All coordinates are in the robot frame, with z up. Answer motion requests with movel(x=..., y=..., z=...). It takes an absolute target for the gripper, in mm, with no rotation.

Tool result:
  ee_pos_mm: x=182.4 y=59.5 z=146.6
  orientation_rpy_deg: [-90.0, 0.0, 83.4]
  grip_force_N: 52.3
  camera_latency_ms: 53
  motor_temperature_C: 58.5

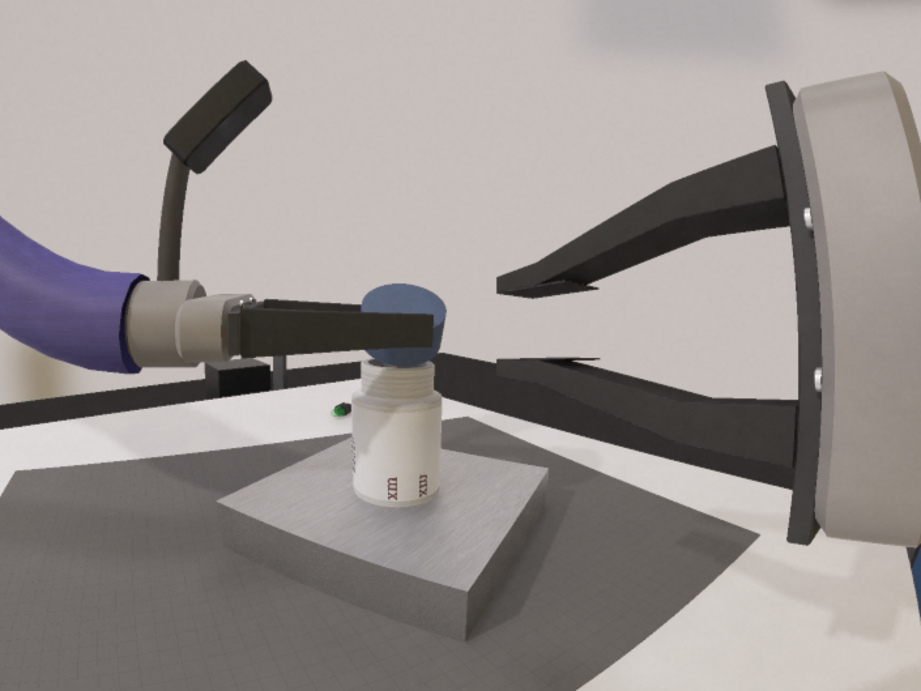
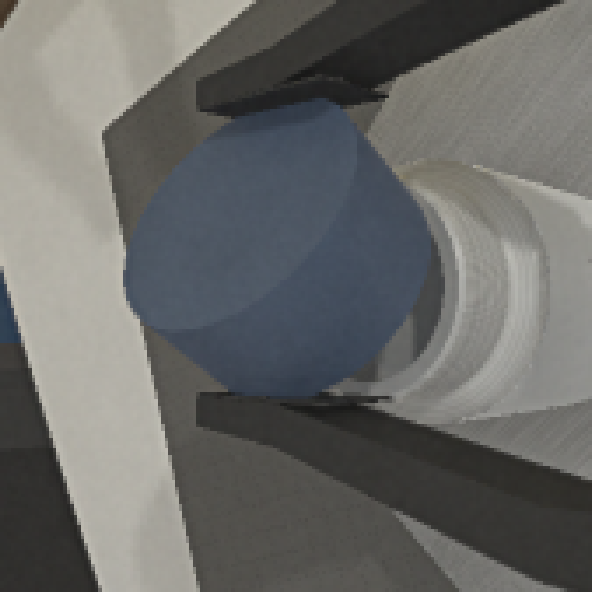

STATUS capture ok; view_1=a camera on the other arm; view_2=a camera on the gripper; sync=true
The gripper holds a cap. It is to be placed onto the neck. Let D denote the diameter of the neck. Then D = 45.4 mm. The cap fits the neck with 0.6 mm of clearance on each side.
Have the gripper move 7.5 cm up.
movel(x=182.4, y=59.5, z=221.6)
